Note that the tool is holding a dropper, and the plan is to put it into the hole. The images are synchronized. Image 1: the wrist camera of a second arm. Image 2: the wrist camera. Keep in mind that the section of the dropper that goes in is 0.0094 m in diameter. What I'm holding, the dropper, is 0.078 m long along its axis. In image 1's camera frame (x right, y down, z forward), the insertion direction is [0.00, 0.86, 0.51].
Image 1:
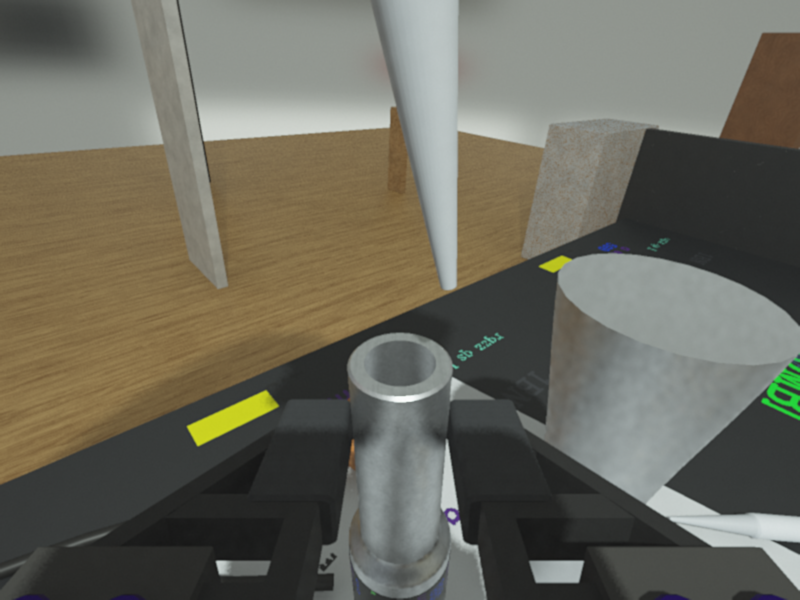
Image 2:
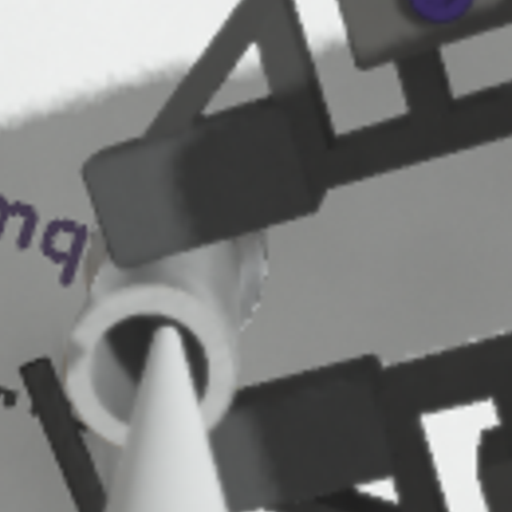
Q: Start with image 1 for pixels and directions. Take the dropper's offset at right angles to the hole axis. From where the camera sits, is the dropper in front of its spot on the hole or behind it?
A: in front

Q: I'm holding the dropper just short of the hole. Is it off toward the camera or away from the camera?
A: It's off toward the camera.
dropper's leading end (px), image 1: (448, 285)
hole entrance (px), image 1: (400, 361)
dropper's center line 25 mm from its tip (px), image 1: (419, 36)
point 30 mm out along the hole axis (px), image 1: (400, 143)
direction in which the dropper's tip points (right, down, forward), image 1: [0.16, 0.85, 0.50]
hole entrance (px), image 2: (149, 372)
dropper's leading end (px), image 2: (166, 337)
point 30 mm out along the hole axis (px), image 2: (121, 485)
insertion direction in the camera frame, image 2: [0.06, -0.32, 0.95]
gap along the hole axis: 15 mm
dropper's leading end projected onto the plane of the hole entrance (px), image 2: (176, 295)
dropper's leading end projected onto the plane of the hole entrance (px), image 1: (441, 382)
